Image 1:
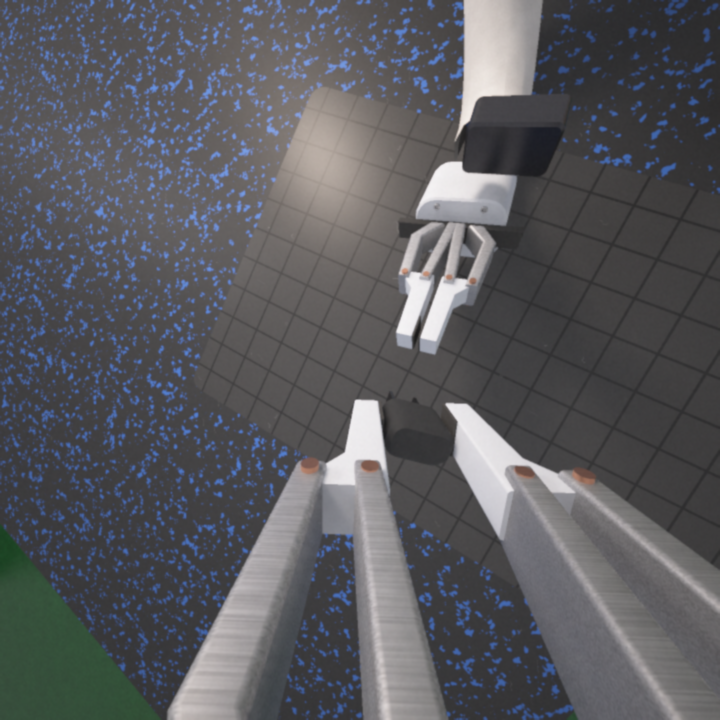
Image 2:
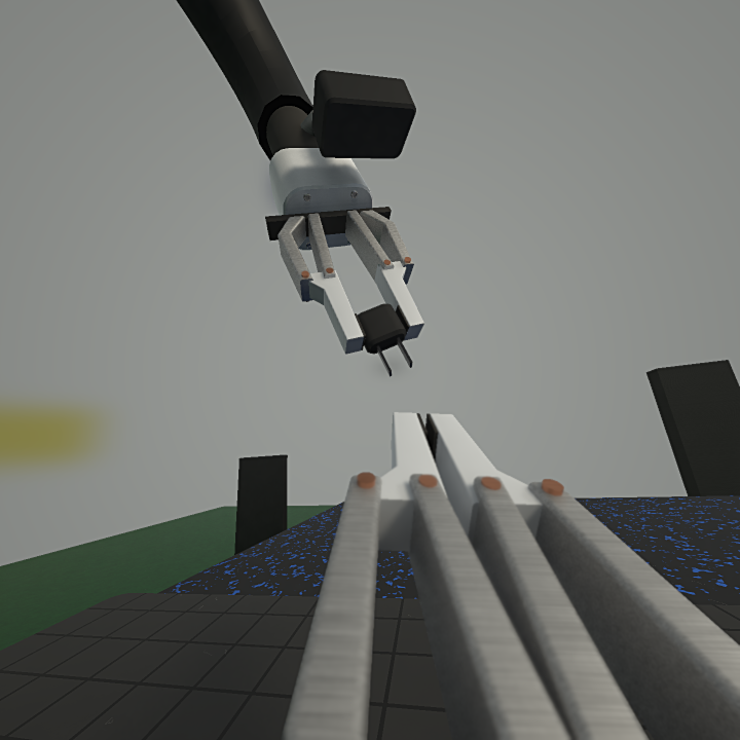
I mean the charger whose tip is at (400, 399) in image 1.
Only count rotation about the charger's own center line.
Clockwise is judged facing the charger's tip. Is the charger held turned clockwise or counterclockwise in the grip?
counterclockwise
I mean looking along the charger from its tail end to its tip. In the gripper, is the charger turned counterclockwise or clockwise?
clockwise
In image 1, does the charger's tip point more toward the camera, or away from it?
away
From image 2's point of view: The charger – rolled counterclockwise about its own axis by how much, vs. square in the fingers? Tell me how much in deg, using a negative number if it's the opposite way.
+15
